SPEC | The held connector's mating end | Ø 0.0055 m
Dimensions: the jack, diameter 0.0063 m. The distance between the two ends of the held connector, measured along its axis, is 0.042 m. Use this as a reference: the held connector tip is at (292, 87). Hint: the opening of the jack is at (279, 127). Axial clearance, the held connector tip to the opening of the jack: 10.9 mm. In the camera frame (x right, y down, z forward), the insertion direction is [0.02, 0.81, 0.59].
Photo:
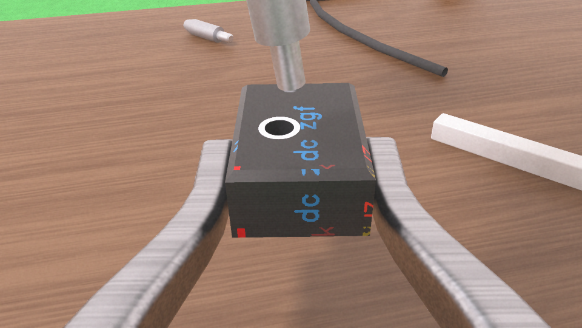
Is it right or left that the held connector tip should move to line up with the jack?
Left
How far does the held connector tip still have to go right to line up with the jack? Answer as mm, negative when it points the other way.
-3
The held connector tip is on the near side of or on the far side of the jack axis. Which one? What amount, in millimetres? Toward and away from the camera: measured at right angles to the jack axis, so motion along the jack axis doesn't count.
Near side, 3 mm
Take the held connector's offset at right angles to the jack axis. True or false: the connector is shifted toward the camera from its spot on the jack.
True
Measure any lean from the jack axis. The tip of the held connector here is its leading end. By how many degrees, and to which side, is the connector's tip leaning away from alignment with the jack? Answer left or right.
8 degrees, right
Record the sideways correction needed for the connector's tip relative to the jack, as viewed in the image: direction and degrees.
Left, 8°
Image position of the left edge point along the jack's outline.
(264, 128)
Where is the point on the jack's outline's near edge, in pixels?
(279, 135)
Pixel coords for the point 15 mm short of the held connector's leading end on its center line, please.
(278, 11)
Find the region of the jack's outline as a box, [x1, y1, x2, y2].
[264, 120, 294, 135]
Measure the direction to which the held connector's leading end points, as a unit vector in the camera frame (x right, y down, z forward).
[0.16, 0.77, 0.61]
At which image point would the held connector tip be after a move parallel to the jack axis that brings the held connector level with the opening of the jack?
(293, 134)
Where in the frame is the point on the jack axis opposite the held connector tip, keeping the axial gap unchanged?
(277, 80)
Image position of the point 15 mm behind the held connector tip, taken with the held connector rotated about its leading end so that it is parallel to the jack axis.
(290, 9)
